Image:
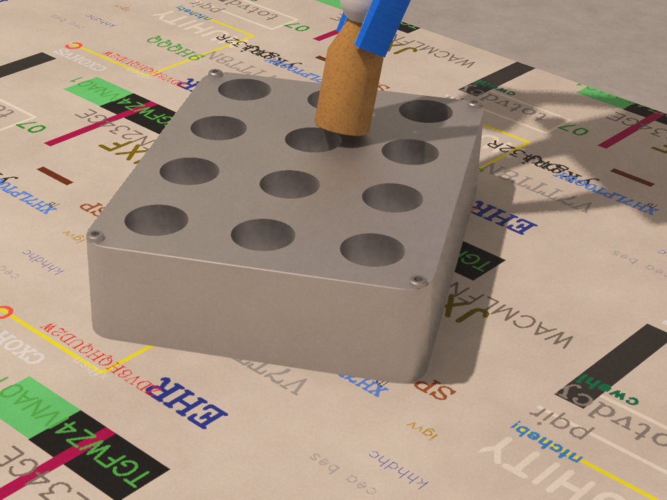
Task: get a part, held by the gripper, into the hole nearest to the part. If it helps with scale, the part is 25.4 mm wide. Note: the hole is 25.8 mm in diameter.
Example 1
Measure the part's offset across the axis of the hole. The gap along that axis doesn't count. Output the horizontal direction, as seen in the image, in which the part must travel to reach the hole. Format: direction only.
left
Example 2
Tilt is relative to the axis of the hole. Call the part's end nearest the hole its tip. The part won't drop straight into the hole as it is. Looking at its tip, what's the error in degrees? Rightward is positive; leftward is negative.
-8°
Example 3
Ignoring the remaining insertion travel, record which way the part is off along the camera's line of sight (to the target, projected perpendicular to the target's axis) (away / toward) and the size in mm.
Away, 4.2 mm
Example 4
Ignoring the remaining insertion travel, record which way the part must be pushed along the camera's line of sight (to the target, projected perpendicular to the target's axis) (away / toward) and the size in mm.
Toward, 4.2 mm
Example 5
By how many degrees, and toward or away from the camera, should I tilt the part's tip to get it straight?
12 degrees, away from the camera.
